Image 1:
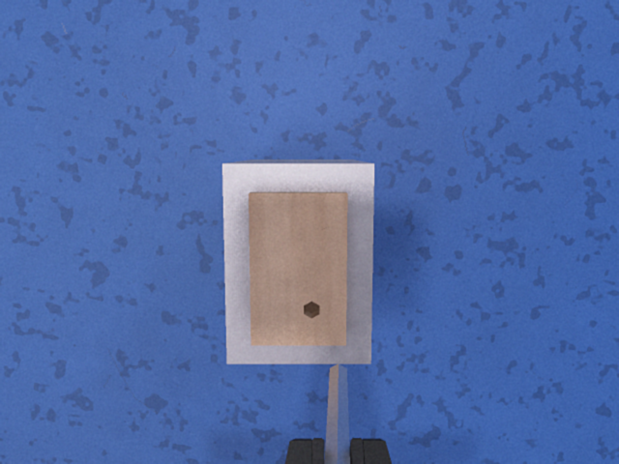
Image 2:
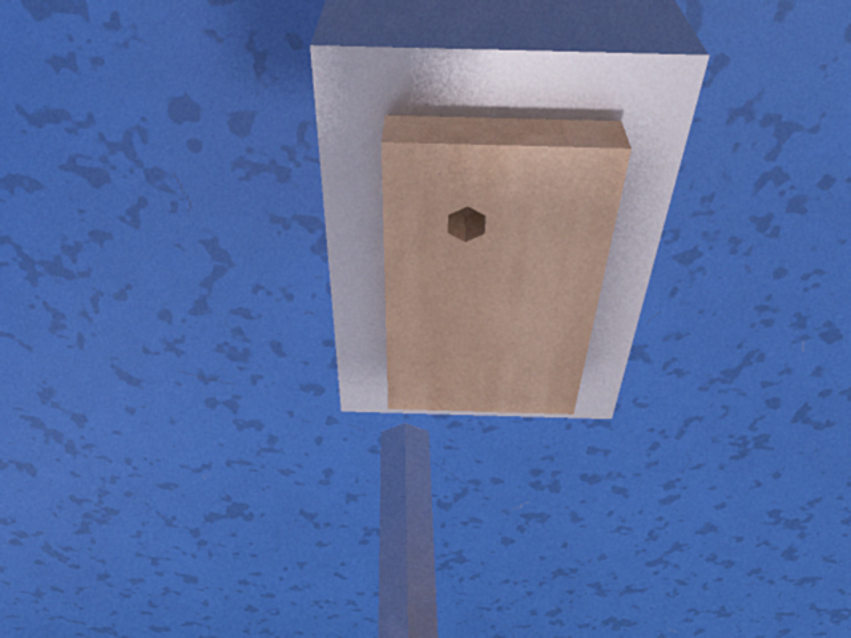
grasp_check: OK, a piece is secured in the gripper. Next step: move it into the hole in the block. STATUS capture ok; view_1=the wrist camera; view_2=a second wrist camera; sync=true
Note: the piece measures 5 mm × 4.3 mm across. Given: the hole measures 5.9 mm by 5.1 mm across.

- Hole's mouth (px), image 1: [311, 309]
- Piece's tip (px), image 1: [338, 372]
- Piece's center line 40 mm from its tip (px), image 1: [337, 451]
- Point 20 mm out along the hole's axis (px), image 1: [312, 329]
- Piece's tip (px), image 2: [404, 437]
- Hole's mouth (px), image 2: [466, 224]
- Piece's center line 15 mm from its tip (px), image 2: [407, 594]
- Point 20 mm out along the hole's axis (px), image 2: [469, 323]
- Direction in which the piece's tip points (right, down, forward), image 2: [-0.03, -0.69, 0.72]
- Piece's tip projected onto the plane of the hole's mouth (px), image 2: [418, 194]
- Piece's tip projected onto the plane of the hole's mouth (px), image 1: [331, 323]

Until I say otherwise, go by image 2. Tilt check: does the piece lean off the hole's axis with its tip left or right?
Left

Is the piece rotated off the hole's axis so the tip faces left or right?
Left

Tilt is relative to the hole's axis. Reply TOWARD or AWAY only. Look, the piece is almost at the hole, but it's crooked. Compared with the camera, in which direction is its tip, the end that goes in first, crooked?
TOWARD

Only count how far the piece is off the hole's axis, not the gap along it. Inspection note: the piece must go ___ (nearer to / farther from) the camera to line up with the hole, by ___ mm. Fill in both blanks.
Farther from, 5 mm

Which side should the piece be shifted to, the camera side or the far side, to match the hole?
The far side, 5 mm.

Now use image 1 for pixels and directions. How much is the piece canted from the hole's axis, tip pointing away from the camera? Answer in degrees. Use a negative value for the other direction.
3
